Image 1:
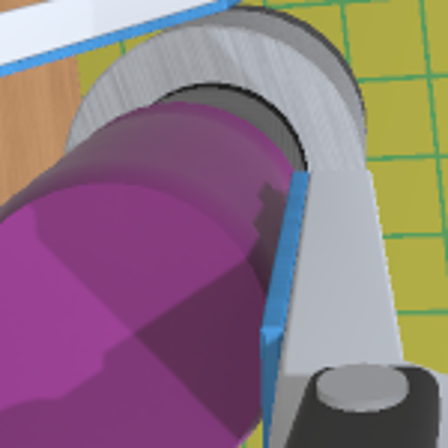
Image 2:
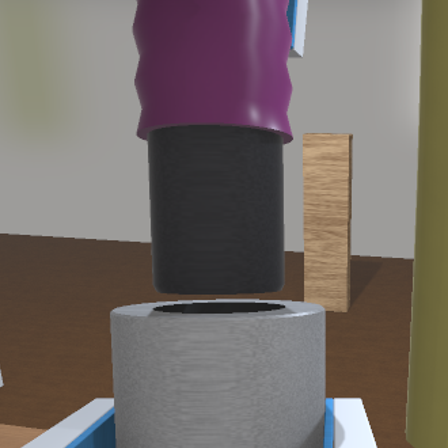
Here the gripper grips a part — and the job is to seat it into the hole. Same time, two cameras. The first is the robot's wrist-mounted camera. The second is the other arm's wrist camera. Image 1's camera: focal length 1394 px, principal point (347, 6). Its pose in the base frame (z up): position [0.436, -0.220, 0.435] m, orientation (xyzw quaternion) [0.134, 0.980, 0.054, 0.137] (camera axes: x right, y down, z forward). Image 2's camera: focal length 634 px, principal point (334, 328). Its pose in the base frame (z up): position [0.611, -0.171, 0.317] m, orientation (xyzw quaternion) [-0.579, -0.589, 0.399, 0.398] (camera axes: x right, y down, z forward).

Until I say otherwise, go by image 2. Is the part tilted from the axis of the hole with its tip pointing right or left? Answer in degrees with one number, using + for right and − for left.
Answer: 0
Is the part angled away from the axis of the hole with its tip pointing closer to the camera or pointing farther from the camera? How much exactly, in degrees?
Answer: 0°
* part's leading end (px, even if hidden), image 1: (210, 181)
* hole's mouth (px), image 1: (212, 177)
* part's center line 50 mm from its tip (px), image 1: (140, 295)
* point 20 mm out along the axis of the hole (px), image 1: (191, 212)
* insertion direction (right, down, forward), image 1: [0.02, -0.07, 1.00]
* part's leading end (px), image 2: (220, 290)
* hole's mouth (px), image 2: (220, 307)
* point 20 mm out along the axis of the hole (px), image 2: (217, 192)
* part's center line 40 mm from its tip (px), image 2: (214, 54)
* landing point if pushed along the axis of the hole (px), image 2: (220, 307)
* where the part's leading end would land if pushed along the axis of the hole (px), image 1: (213, 176)
